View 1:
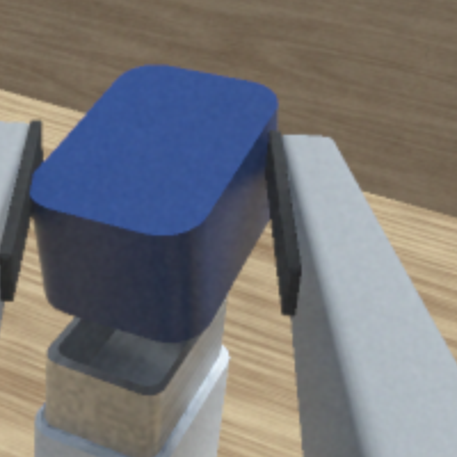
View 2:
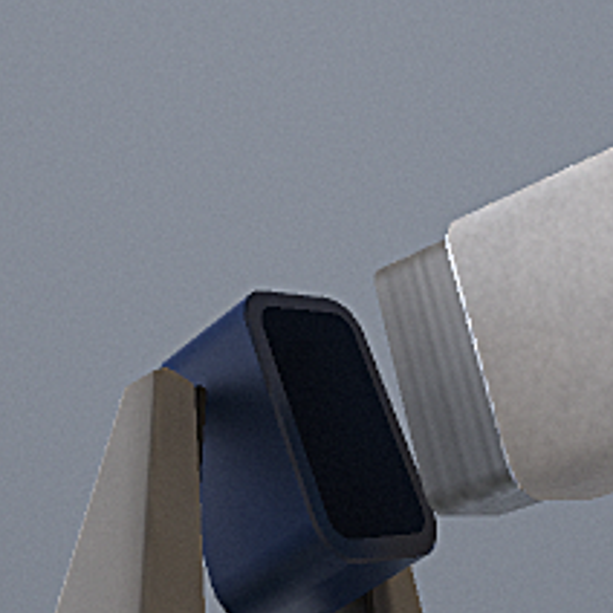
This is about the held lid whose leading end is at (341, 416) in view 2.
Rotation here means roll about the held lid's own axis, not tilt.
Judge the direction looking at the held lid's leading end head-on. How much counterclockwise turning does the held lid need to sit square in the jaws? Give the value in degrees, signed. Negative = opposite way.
-23
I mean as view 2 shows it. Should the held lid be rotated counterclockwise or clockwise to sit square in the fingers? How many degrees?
Clockwise, 23°
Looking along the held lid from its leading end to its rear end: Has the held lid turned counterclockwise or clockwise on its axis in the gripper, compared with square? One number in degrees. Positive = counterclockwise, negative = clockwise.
23
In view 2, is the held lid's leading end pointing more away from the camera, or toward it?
Toward
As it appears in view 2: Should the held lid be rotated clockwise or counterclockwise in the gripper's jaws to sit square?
Clockwise
